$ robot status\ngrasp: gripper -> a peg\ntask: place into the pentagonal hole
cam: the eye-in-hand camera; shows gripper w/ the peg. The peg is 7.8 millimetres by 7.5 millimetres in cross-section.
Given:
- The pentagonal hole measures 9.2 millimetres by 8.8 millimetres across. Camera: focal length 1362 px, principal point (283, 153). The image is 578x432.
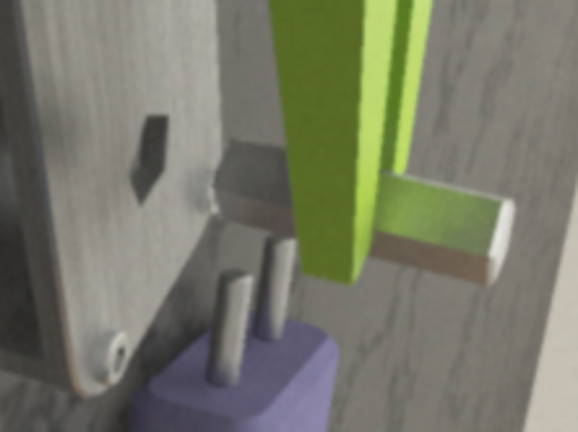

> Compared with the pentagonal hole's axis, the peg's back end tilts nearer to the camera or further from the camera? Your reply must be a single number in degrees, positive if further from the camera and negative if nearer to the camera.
-1.1
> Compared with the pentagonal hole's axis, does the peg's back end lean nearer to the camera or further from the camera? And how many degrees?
Nearer, 1.1°
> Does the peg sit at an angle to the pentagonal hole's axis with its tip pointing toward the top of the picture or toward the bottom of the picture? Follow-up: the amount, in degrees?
Up, 1.1°
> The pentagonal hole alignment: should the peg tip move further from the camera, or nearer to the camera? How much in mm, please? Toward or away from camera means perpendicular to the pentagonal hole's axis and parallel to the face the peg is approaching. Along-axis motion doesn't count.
Further, 2.3 mm
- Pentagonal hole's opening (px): (150, 157)
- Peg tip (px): (226, 173)
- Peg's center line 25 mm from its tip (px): (501, 239)
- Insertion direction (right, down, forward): [-0.94, -0.20, 0.26]
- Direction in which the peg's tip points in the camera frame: [-0.94, -0.22, 0.28]
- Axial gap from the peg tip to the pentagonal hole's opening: 8.2 mm
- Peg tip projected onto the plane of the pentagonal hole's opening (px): (141, 154)
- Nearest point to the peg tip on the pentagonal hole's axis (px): (233, 175)
